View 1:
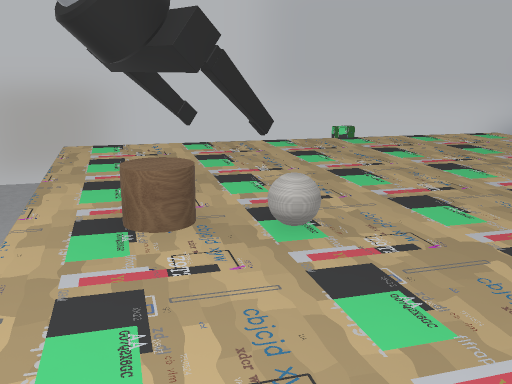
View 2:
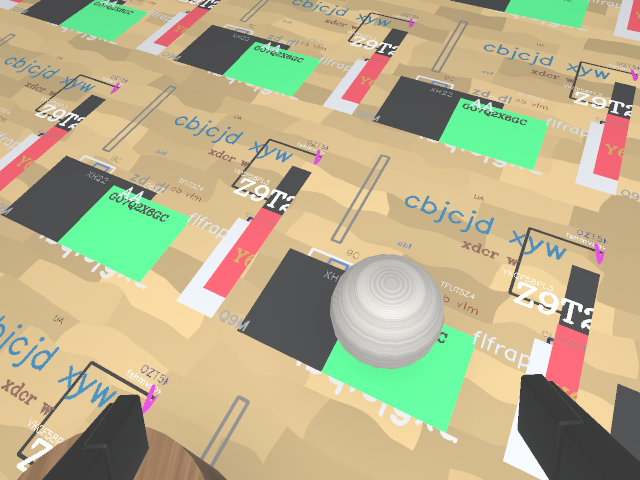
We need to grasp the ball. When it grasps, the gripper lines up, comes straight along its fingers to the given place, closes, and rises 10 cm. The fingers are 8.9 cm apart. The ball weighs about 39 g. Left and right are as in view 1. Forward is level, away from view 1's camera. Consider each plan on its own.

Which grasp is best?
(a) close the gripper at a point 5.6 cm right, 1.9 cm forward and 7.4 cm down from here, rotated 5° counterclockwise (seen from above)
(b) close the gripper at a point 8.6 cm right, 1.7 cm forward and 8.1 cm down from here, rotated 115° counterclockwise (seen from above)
(a)
